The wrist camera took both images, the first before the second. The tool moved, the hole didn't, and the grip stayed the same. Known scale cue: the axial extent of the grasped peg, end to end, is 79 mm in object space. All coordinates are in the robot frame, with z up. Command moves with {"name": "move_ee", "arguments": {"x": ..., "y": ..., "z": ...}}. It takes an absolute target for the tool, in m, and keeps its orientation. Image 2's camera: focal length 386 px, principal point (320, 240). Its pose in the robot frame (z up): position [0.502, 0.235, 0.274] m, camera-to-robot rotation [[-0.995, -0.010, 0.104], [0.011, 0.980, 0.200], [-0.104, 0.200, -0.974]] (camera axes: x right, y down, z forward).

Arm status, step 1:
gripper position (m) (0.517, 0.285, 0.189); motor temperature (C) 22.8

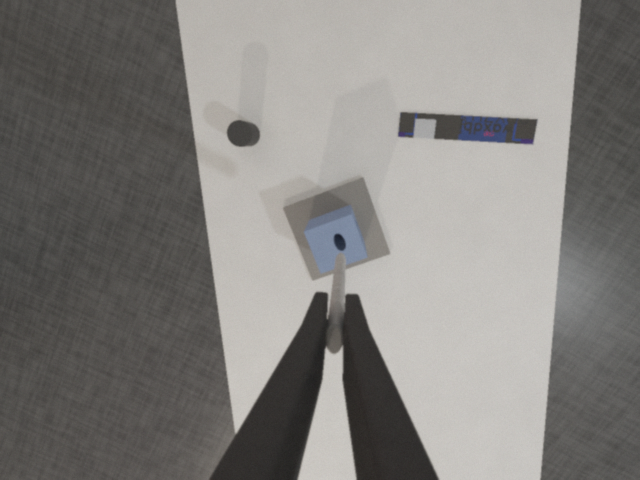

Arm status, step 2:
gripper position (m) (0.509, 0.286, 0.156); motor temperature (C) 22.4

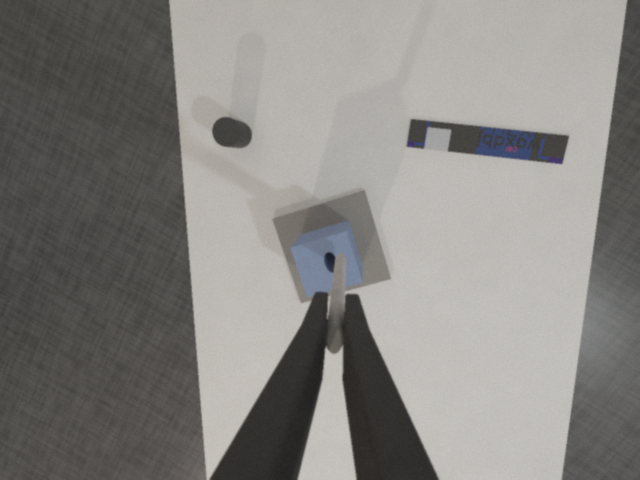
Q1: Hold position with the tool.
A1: {"name": "move_ee", "arguments": {"x": 0.509, "y": 0.286, "z": 0.156}}
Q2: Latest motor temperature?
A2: 22.4 C
